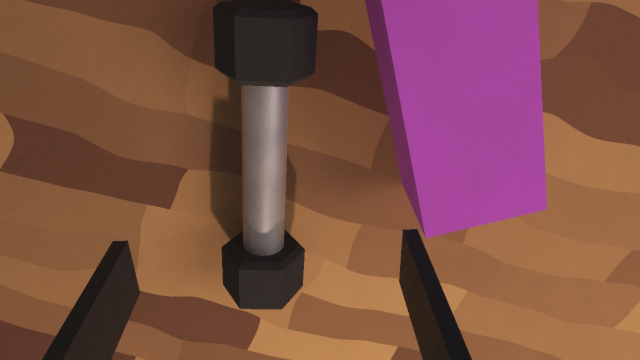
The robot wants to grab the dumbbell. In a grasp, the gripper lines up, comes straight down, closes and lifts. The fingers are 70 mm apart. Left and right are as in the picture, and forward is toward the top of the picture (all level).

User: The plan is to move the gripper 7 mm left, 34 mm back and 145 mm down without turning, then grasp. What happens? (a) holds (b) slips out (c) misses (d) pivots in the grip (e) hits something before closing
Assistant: a
